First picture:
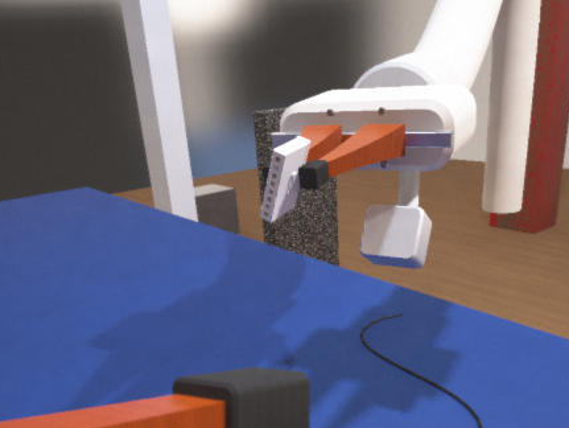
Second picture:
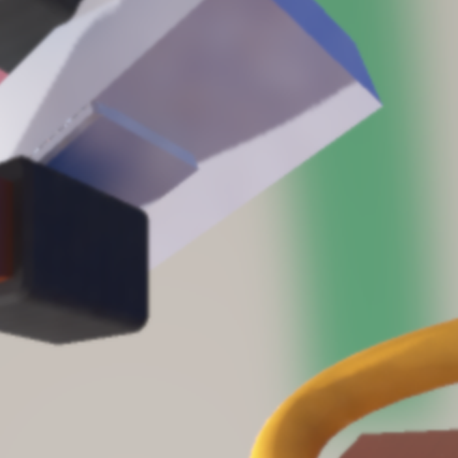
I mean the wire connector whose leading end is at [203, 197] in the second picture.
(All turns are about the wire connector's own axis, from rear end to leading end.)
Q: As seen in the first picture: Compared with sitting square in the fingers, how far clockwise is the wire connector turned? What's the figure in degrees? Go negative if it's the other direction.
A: 21.9
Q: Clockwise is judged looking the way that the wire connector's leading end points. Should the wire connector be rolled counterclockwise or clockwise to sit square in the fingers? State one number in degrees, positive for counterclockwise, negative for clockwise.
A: -21.9
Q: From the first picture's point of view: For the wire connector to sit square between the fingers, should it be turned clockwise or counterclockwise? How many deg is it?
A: counterclockwise, 21.9°
